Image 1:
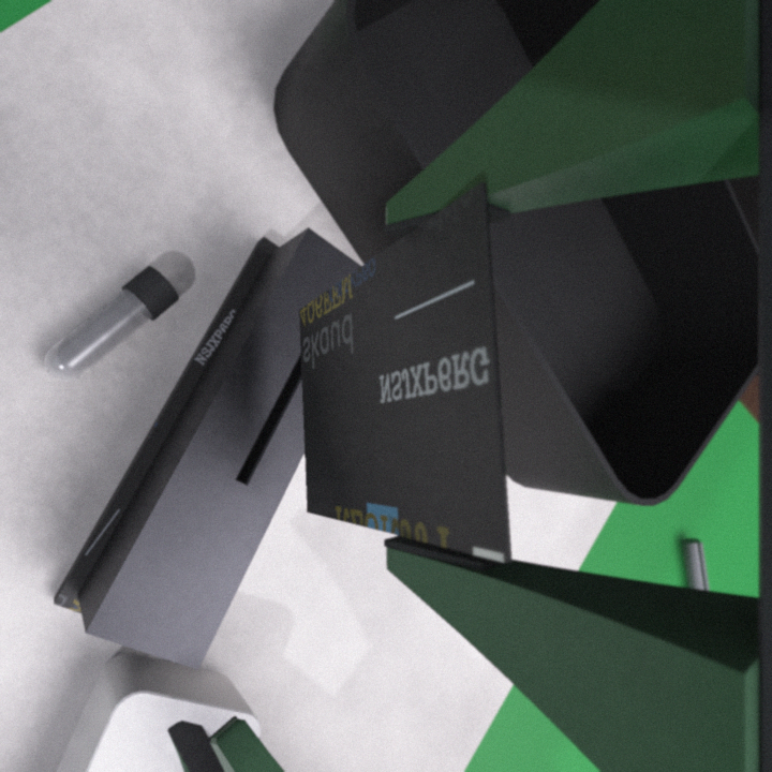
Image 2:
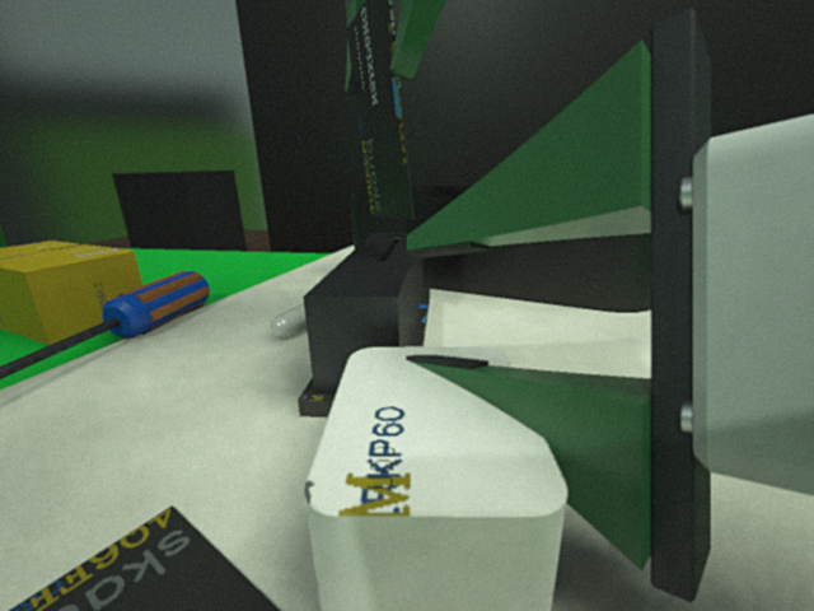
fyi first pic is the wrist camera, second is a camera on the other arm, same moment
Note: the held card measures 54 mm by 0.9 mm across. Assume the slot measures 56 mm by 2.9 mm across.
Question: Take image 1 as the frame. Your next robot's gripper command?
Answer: Swing the held card's tail end 4.1° toward the bottom of the picture and 3.7° away from the viewer, pivoting on its tip. Turn it 29.1° clockwise, as seen from its tail end. Move the held card 4.9 mm toward the top of the picture and 1.3 mm away from the viewer. Then guide it straight in.
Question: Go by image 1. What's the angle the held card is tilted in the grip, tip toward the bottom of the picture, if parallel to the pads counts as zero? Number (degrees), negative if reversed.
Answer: +6.0
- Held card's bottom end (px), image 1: (304, 409)
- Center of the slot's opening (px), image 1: (287, 392)
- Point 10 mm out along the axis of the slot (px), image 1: (300, 391)
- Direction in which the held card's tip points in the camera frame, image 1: [-0.44, 0.10, 0.89]
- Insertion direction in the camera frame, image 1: [-0.50, 0.04, 0.87]
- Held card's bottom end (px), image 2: (390, 217)
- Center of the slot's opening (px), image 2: (390, 248)
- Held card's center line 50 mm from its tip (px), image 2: (376, 100)
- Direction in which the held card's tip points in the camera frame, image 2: [0.11, 0.95, 0.30]
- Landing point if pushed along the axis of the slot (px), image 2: (391, 250)
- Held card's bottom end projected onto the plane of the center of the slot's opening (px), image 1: (283, 409)
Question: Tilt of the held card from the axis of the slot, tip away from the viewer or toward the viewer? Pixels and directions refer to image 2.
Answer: Toward
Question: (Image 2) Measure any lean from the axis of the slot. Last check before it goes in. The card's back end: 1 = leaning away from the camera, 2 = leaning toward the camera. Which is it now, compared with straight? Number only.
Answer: 1
